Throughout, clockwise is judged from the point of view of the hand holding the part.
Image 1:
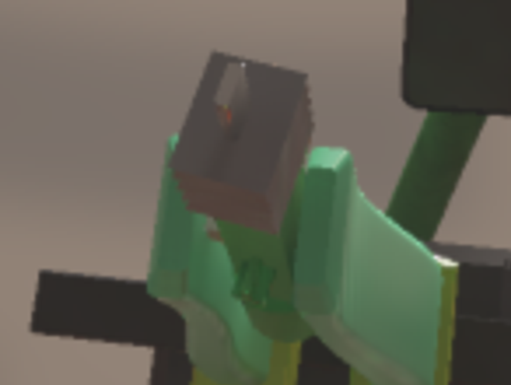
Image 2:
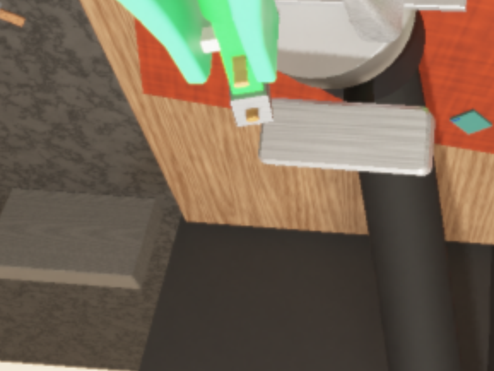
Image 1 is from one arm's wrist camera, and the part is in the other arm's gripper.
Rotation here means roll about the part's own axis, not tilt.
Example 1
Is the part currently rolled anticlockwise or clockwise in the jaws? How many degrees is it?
anticlockwise, 10°
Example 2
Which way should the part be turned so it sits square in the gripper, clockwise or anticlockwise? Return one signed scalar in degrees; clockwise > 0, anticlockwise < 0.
10
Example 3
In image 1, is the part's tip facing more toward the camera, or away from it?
toward
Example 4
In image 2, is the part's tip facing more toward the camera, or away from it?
away
